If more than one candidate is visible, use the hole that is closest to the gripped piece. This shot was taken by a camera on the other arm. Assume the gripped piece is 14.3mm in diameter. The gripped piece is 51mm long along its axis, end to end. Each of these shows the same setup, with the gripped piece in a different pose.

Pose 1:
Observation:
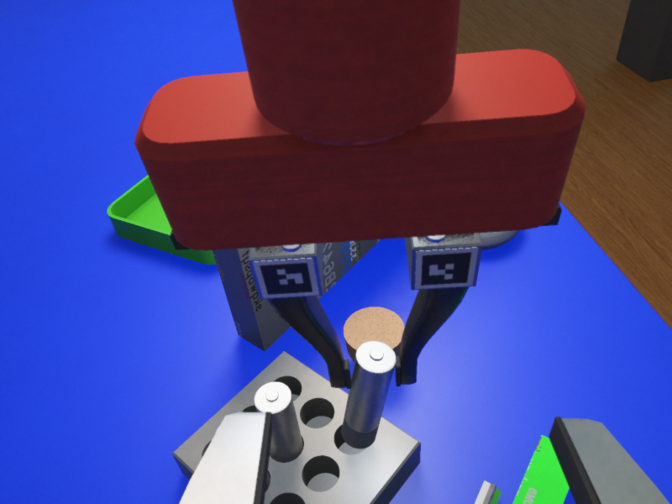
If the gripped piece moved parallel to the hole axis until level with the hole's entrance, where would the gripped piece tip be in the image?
(359, 442)

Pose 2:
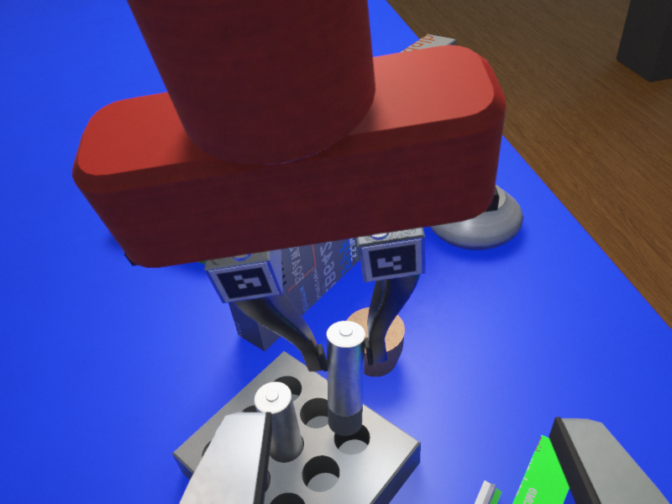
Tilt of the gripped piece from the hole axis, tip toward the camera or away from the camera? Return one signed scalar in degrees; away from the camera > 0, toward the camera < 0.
-6
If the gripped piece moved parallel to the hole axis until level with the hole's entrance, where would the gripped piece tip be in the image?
(346, 430)

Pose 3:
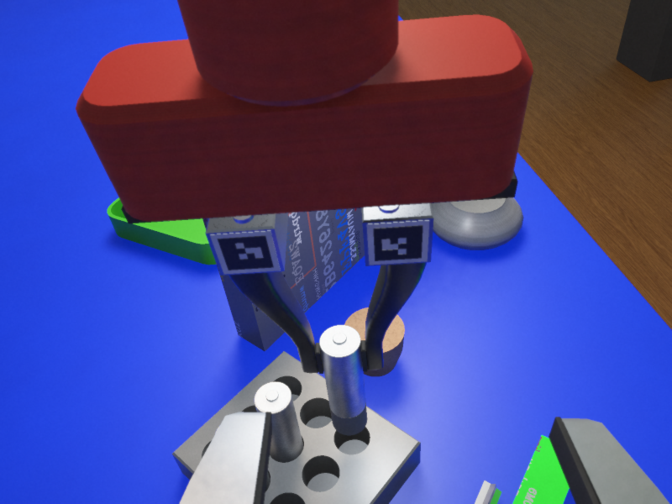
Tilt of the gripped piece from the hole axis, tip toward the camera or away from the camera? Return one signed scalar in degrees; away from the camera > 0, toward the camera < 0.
0
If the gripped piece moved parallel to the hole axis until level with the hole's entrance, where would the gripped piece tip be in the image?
(351, 437)

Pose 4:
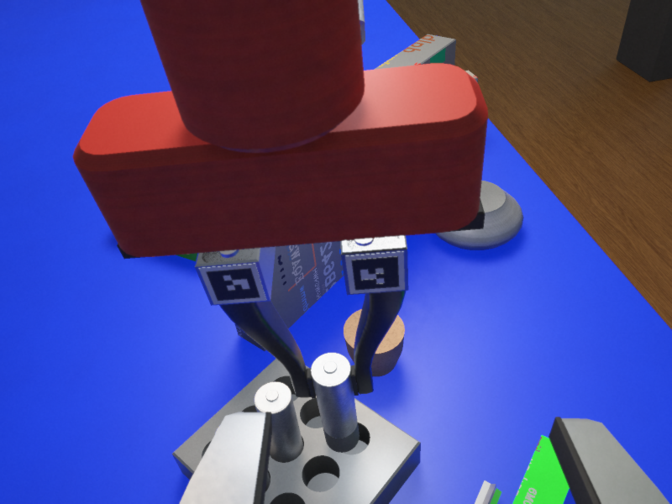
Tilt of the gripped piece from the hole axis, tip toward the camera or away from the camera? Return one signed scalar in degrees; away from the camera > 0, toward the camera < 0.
3
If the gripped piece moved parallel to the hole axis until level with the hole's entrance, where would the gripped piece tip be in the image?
(342, 438)
